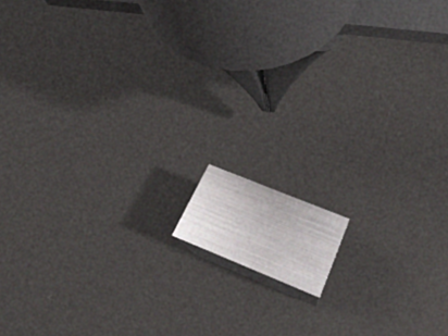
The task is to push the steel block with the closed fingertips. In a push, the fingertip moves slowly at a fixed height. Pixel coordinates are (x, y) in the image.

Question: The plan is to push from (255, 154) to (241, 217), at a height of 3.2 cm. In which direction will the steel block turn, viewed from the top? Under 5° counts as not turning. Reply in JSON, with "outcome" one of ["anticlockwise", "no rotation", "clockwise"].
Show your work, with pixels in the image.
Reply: In the image, it goes mostly down.
The center of mass is at (265, 239). Projected to the push's height, it's at (263, 234).
The push's line passes left of the center of mass.
Pushing down, left of the center of mass, turns it counterclockwise.
Answer: {"outcome": "anticlockwise"}
